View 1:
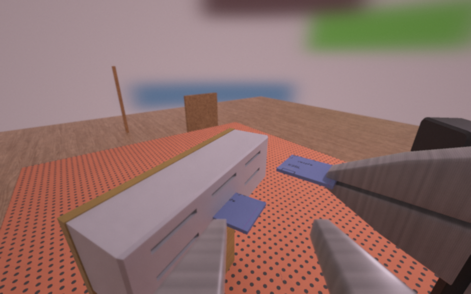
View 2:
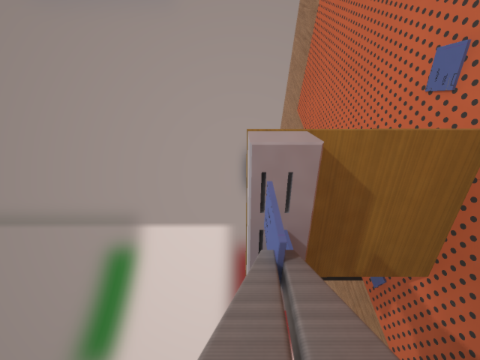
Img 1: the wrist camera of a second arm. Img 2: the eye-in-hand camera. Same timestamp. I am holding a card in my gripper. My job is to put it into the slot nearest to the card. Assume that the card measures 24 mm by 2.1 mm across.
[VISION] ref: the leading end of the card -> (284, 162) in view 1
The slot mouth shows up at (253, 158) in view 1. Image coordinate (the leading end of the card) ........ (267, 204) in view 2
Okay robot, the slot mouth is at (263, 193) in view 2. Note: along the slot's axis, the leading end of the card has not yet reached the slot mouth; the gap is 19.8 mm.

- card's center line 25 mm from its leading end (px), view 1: (325, 174)
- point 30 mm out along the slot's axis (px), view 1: (298, 169)
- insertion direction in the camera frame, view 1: [-0.87, -0.19, 0.45]
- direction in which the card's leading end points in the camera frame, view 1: [-0.80, -0.23, 0.55]
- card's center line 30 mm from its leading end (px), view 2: (278, 264)
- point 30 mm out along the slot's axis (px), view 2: (270, 228)
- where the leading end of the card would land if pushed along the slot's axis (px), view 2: (263, 185)
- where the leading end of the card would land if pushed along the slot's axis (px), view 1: (256, 155)
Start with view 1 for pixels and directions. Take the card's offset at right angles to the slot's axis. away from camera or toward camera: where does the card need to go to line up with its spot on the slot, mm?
toward camera, 4 mm
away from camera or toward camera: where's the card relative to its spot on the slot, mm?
away from camera, 4 mm
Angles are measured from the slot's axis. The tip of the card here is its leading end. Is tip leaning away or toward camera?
away
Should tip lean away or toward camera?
toward
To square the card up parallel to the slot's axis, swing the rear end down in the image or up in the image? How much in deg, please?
up, 3.2°
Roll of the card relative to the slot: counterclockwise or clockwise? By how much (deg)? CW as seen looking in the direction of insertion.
0.0°
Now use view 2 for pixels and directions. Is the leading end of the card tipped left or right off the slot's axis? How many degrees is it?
right, 1.9°
